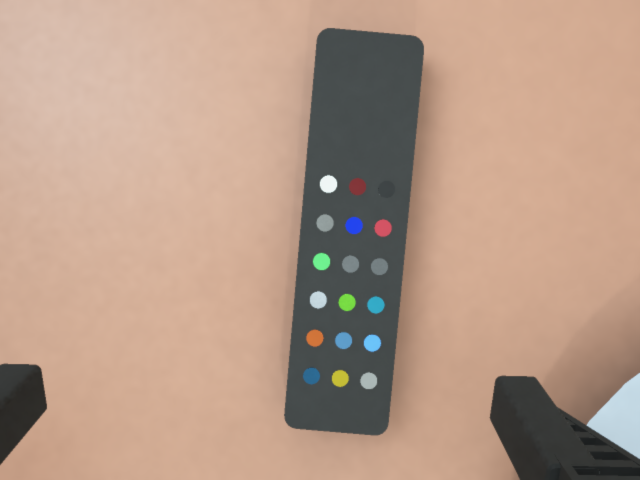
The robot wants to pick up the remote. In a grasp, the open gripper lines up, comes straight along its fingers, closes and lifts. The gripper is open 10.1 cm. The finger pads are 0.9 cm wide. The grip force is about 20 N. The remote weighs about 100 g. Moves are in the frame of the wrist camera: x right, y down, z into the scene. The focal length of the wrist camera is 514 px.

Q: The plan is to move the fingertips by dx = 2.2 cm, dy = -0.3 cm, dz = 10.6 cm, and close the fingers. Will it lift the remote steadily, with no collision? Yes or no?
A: Yes

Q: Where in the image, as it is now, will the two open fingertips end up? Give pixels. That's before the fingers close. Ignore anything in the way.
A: [228, 310] and [461, 316]
